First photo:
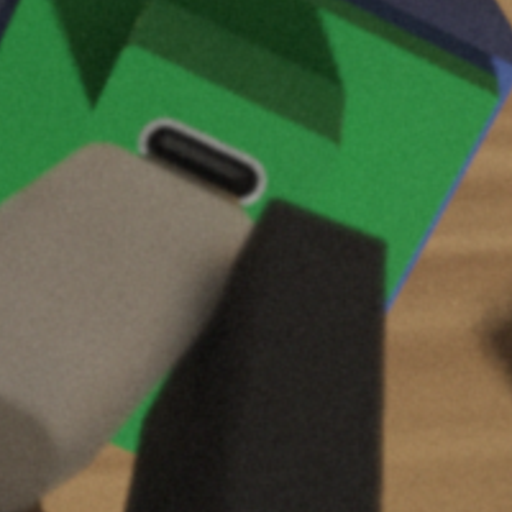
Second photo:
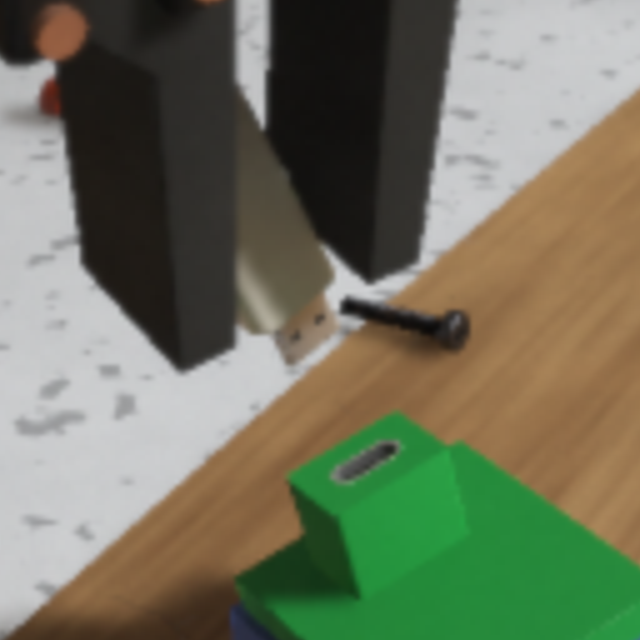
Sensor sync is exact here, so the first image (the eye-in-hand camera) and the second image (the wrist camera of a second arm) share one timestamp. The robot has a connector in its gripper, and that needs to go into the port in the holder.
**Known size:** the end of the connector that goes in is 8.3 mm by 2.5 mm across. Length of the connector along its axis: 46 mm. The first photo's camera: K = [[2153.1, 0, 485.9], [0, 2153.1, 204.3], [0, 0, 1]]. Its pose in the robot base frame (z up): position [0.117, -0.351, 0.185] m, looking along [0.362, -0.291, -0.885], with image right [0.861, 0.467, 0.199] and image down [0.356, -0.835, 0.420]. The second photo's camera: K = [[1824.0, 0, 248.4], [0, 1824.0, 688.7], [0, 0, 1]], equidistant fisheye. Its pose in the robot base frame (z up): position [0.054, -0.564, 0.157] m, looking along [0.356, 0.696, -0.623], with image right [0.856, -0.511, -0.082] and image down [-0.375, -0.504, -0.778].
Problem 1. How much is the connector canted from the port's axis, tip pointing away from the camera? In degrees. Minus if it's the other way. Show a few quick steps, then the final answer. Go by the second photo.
If it were straight, the connector would be seen about 57° from end-on
It's seen about 55° from end-on
Its back end leans 57 - 55 = 2° nearer to the camera, so its tip points further from the camera
=> 2
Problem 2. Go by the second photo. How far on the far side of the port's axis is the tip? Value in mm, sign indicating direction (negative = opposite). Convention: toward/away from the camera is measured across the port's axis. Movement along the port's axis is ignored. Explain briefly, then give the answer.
The second photo: tip at [313, 345], port at [366, 461]
The first photo: tip at [187, 191], port at [202, 162]
Let g be the gap along the axis, d the offset away from the second photo's camera, and s the offset to the right in the second photo
s ≈ -2.4 mm
In the second photo it looks 14.9 mm out along the axis: 0.8 g + 0.6 d = 14.9
In the first photo it looks 2.1 mm out along the axis: 0.34 g - 0.78 d + 0.53 s = 2.1
Solving: g = 16.5 mm, d = 2.9 mm
=> 2.9
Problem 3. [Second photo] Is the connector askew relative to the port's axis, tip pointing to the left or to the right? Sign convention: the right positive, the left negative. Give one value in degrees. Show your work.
Tip at [313, 345]
20 mm back along its center line: [243, 215]
If it were straight, that would be at [271, 202]
The difference has a component of 31.0 px to the left
At about 8.99 px/mm, that's 31.0 / 8.99 = 3.4 mm
Its back end leans asin(3.4 / 20) = 10° that way, so its tip points to the right
=> 10
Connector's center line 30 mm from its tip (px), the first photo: [47, 320]
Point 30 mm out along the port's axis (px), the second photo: [310, 256]
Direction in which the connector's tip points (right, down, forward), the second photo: [0.41, 0.61, 0.68]
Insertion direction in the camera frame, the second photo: [0.25, 0.69, 0.68]
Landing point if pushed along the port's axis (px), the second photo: [343, 453]
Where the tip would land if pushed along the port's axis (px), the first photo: [211, 114]
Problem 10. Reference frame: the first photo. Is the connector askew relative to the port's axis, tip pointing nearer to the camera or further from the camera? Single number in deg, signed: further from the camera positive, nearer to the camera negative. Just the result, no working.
4
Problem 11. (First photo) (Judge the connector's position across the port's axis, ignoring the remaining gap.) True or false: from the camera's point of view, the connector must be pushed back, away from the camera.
True
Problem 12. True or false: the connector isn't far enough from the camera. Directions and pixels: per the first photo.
True
